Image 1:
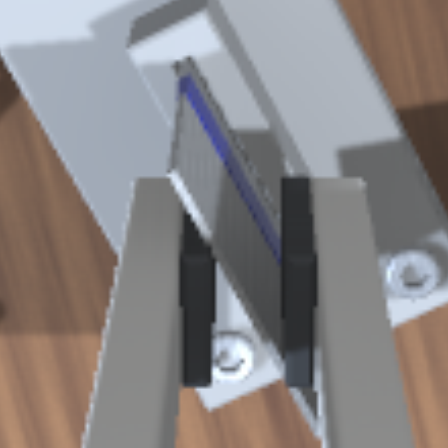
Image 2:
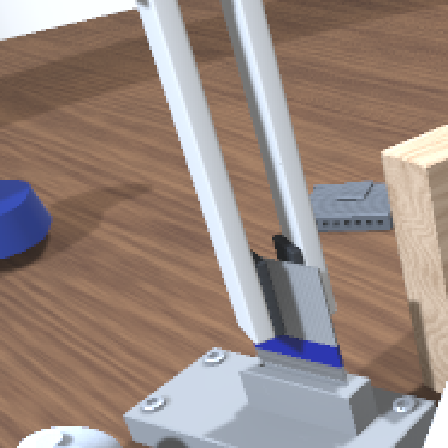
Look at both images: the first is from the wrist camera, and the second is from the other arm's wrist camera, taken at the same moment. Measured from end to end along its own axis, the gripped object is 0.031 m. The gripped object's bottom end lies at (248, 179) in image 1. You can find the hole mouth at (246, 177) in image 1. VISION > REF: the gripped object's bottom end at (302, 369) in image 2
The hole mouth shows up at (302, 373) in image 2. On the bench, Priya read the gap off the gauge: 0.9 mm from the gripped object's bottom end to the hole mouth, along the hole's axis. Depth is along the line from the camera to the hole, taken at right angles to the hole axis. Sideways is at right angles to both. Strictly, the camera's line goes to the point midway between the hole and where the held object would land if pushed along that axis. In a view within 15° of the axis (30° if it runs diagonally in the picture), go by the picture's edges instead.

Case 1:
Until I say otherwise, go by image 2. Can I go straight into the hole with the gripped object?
Yes. It's lined up and straight, so push it straight in.

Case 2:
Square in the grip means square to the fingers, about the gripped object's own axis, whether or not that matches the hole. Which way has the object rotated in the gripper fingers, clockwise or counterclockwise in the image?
Counterclockwise

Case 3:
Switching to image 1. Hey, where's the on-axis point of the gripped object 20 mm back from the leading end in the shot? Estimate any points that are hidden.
(248, 256)

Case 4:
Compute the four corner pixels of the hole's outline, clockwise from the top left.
(174, 65), (190, 57), (314, 284), (299, 291)

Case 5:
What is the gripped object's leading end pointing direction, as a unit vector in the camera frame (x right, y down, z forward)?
[0.00, -0.32, 0.95]

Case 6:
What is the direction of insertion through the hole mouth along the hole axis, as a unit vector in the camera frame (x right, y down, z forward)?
[0.00, -0.32, 0.95]

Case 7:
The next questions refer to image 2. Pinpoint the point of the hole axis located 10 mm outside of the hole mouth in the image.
(293, 339)

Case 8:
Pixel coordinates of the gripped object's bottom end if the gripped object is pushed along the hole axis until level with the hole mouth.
(303, 372)

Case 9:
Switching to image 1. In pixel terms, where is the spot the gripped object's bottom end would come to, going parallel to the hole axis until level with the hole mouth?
(248, 175)
